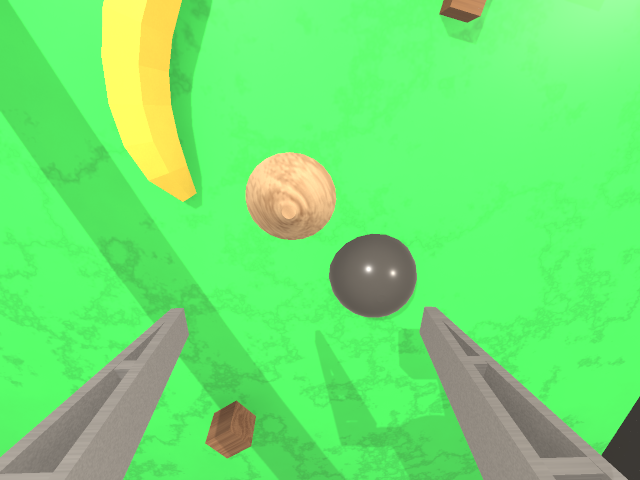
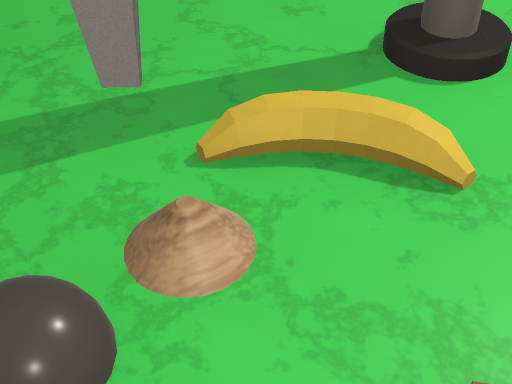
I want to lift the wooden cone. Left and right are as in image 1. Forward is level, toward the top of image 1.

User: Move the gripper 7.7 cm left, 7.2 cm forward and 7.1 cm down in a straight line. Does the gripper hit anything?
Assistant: No
